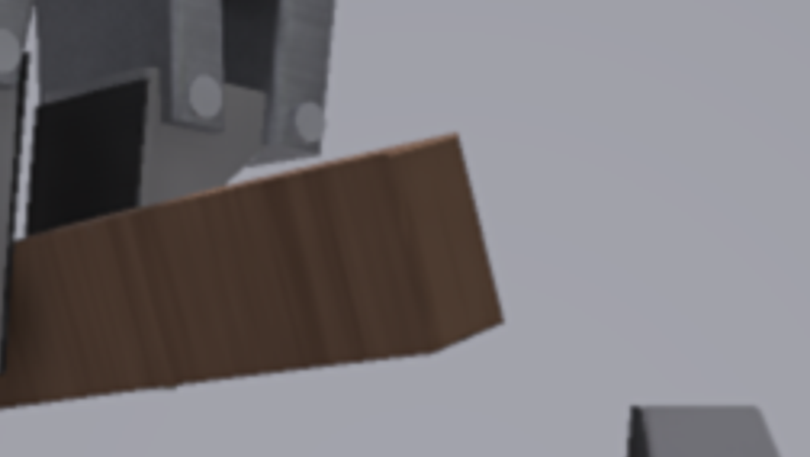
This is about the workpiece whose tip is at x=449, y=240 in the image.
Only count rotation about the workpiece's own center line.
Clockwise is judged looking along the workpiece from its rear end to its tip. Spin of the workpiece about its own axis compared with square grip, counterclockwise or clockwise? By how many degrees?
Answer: 22° clockwise
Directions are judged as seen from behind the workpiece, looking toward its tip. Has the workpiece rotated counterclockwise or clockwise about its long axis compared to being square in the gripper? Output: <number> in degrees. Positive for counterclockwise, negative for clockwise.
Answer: -22
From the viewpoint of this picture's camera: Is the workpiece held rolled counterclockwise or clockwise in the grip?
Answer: Counterclockwise
